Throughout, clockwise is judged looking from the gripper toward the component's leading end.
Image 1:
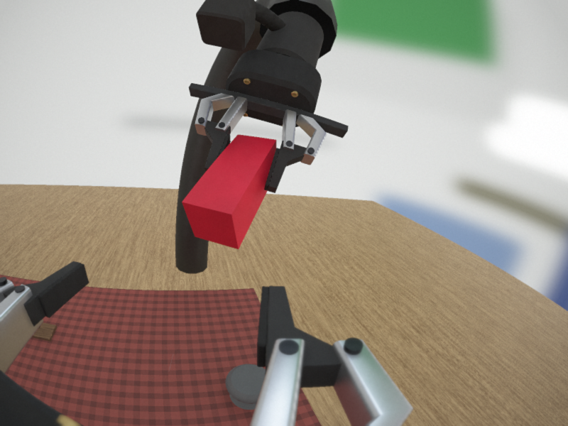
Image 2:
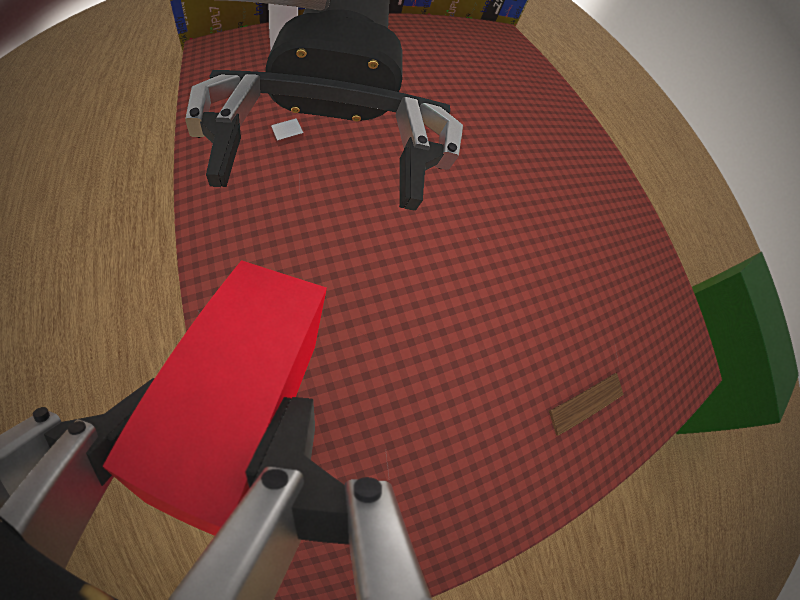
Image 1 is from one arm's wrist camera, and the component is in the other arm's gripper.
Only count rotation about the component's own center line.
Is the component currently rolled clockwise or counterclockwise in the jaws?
clockwise

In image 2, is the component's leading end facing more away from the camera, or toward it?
away

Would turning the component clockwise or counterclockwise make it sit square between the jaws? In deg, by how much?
14° counterclockwise
